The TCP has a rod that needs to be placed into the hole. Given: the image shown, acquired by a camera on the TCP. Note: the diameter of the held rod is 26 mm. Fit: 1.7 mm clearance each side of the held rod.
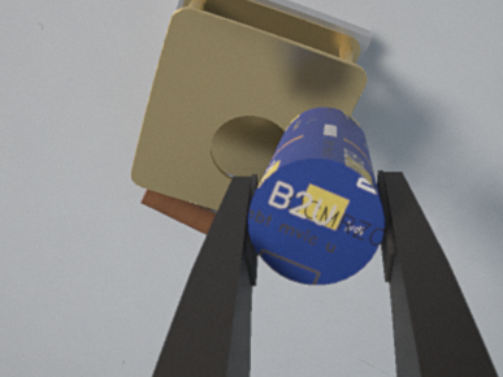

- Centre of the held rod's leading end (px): [324, 149]
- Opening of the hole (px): [251, 151]
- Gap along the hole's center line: 0.025 m
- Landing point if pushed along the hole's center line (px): [322, 110]
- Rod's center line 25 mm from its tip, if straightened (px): [326, 200]

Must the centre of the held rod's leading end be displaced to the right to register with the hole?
No

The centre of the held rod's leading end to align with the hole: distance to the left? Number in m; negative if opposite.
0.024

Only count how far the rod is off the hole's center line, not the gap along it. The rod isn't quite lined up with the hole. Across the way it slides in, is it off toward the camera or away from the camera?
toward

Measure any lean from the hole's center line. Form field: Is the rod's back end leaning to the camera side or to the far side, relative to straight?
The back end leans 19.7° to the camera side.

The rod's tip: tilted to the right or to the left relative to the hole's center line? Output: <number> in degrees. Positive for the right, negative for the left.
4.6

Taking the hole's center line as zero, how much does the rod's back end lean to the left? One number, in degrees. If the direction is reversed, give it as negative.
4.6
